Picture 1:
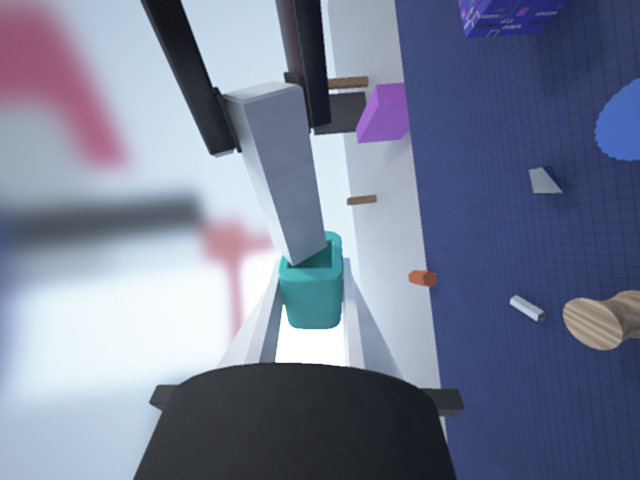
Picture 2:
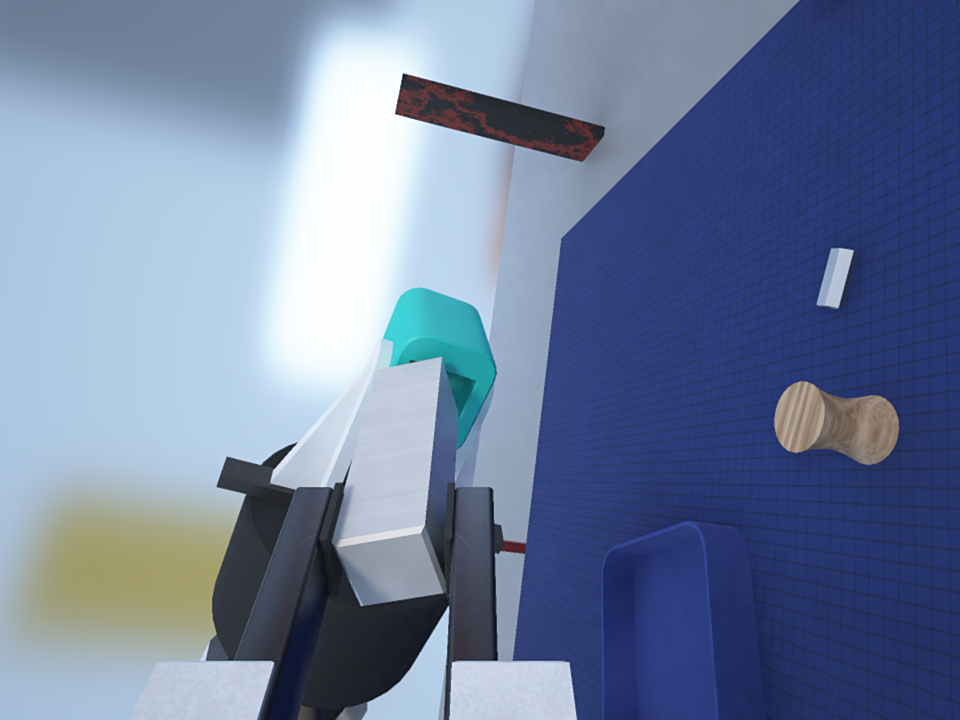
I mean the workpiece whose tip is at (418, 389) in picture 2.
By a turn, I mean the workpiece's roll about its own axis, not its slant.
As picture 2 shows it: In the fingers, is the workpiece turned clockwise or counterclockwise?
Counterclockwise

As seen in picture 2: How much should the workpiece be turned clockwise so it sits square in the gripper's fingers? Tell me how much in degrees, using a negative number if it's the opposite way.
13
